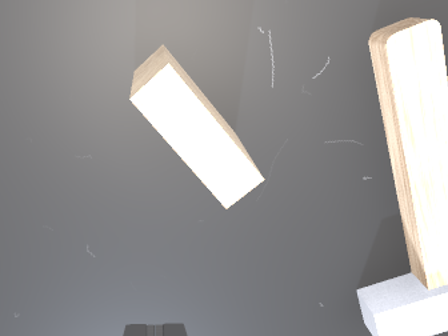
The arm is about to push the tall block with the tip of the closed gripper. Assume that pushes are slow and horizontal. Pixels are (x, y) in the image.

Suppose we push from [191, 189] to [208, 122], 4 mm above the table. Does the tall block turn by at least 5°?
Yes
